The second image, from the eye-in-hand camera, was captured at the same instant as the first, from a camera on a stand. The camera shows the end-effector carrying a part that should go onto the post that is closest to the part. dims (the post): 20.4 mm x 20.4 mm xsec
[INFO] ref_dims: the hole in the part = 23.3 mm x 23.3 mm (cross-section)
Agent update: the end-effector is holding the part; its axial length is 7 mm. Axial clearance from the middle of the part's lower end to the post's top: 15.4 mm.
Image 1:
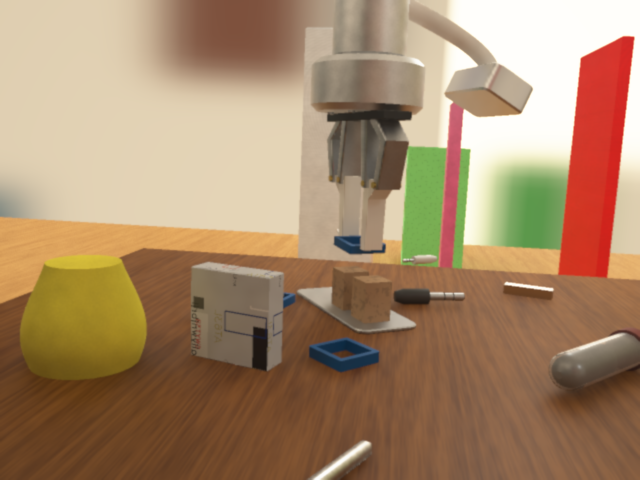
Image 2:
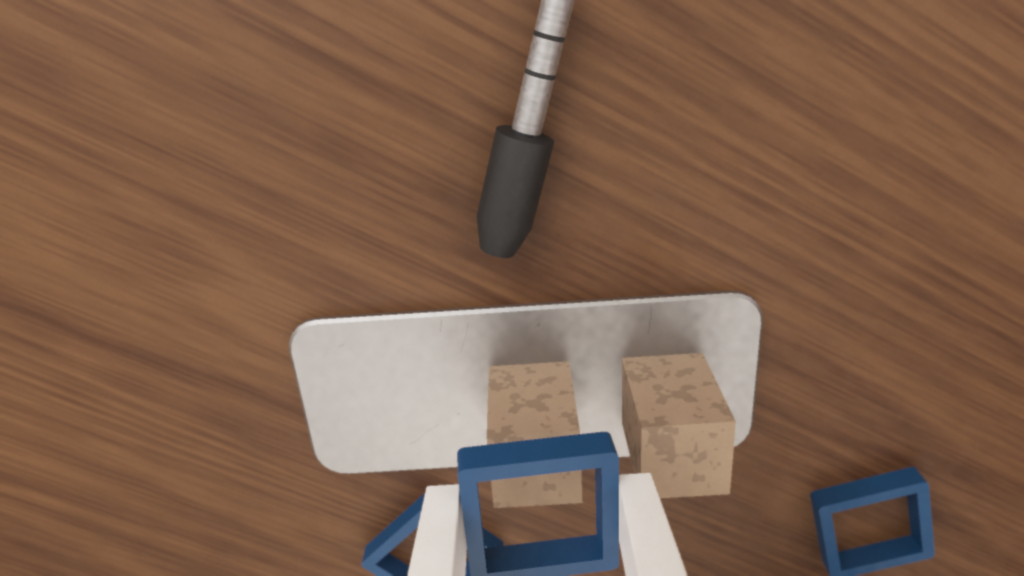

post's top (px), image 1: (350, 269)
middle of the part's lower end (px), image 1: (359, 248)
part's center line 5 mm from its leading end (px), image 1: (359, 242)
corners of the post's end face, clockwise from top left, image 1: (332, 267), (356, 265), (369, 271), (344, 272)
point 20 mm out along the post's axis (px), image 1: (352, 243)
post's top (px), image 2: (535, 470)
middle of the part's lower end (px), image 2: (538, 498)
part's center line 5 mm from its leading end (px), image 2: (541, 516)
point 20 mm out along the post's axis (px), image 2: (539, 538)
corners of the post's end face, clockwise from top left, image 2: (486, 436), (580, 431), (582, 502), (493, 508)
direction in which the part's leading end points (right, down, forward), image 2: [-0.09, -0.43, 0.90]
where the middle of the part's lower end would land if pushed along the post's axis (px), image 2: (534, 448)
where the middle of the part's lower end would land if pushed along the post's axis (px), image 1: (358, 268)

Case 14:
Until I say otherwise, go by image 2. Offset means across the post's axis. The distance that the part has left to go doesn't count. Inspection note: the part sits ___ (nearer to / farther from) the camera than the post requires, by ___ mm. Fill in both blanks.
Nearer to, 6.1 mm

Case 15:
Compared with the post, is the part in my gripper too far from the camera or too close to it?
It's too close to the camera.

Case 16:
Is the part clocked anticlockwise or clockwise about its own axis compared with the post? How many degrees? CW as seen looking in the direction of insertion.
0 degrees

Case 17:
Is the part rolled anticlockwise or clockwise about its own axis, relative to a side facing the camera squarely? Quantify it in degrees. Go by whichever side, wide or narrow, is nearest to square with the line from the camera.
5 degrees clockwise

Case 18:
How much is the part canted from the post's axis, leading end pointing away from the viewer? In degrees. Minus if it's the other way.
0

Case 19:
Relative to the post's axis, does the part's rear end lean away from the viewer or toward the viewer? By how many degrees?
0 degrees

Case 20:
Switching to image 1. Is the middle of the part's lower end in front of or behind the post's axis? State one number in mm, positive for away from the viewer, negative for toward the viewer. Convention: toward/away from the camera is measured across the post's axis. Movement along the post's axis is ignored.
2.7

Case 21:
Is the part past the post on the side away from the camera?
Yes

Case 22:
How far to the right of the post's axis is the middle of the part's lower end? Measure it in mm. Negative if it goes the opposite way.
5.5

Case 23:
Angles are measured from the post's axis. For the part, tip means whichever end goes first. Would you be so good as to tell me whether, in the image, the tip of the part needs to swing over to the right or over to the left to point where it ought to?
It needs to swing 2° over to the right.

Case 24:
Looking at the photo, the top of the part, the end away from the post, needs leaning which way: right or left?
left
